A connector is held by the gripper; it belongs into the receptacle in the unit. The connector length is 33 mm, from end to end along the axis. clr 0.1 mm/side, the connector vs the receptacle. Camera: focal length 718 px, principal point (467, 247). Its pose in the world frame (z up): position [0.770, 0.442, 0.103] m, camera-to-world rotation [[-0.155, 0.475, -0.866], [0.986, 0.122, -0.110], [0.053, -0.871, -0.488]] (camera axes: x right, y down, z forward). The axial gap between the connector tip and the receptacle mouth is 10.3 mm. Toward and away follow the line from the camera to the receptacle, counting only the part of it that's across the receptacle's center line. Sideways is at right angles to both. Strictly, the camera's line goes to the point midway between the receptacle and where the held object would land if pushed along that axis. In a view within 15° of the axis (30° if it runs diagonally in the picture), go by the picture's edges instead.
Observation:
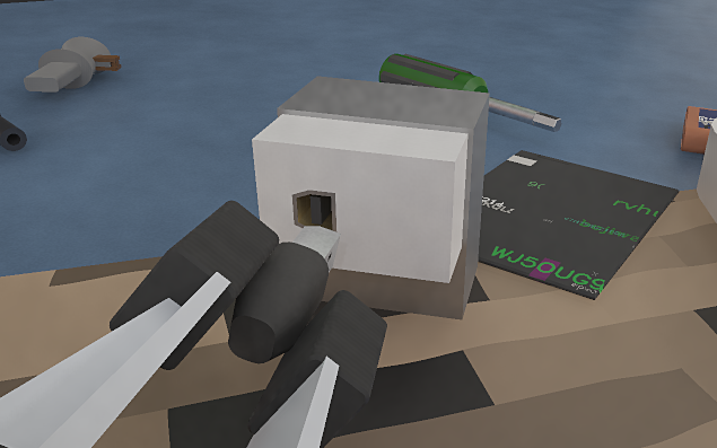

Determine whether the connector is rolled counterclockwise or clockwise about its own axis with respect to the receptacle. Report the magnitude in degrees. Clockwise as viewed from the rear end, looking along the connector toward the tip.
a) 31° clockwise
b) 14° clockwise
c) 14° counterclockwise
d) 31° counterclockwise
b
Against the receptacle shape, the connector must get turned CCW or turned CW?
CCW
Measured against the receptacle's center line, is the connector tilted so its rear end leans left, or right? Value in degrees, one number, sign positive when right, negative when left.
0
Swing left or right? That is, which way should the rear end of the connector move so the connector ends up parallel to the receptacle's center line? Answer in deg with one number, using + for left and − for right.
0
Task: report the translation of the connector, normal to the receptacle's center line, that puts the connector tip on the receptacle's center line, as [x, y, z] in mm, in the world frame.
[0.0, -4.6, 1.4]
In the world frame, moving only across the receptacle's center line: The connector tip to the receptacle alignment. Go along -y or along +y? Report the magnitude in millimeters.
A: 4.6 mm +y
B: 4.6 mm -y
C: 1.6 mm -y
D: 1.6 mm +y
B
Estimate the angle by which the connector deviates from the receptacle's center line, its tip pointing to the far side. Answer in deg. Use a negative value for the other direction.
0
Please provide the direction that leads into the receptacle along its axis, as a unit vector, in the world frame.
[-1.00, 0.00, 0.00]
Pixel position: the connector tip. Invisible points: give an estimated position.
(319, 243)
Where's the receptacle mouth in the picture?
(314, 212)
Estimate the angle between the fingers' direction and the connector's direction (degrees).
13
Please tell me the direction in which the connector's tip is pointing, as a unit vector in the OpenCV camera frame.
[0.16, -0.48, 0.87]
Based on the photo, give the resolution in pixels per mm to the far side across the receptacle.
4.0
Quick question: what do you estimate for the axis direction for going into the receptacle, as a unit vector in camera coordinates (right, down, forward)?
[0.16, -0.48, 0.87]
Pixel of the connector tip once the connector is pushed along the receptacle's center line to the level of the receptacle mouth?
(336, 220)
